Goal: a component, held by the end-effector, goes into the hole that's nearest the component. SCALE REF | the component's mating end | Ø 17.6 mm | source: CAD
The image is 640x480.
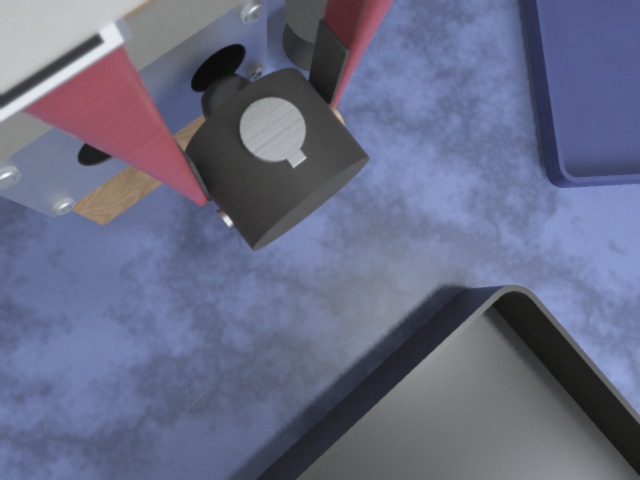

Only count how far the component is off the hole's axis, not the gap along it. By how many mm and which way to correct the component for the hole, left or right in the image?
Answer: 4 mm right
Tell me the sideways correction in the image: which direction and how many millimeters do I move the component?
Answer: Right, 4 mm
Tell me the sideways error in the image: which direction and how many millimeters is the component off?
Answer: Left, 4 mm
